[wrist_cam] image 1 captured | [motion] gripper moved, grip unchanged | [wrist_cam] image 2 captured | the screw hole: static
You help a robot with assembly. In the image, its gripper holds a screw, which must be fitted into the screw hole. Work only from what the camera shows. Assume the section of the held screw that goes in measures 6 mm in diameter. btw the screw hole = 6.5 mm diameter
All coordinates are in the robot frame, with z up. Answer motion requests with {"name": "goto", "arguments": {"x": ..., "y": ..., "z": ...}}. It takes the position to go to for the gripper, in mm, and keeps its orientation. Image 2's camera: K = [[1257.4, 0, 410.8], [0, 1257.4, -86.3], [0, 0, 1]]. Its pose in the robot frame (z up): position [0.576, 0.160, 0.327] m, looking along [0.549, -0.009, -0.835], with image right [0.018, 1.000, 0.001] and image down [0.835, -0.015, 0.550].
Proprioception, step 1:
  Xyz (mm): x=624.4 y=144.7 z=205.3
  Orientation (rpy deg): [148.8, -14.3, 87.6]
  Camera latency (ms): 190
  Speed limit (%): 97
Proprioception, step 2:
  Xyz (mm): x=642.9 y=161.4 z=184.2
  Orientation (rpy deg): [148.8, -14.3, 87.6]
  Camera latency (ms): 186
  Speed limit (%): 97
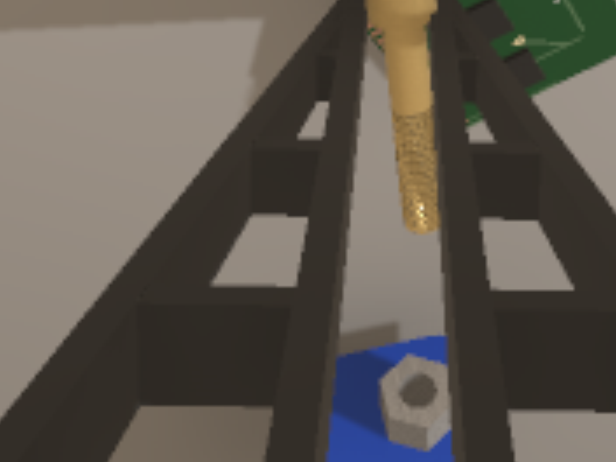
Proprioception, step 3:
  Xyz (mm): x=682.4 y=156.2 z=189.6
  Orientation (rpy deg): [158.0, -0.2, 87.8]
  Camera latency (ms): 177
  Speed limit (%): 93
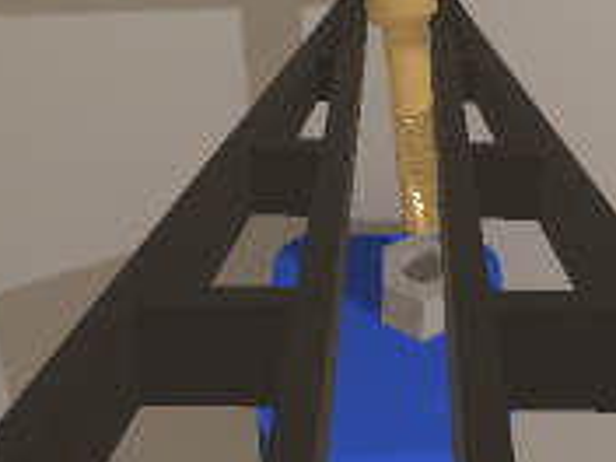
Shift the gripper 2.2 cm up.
{"name": "goto", "arguments": {"x": 682.4, "y": 156.2, "z": 211.6}}
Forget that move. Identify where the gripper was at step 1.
x=624.4 y=144.7 z=205.3
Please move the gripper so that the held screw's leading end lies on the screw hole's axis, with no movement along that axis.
{"name": "goto", "arguments": {"x": 682.4, "y": 156.3, "z": 189.7}}
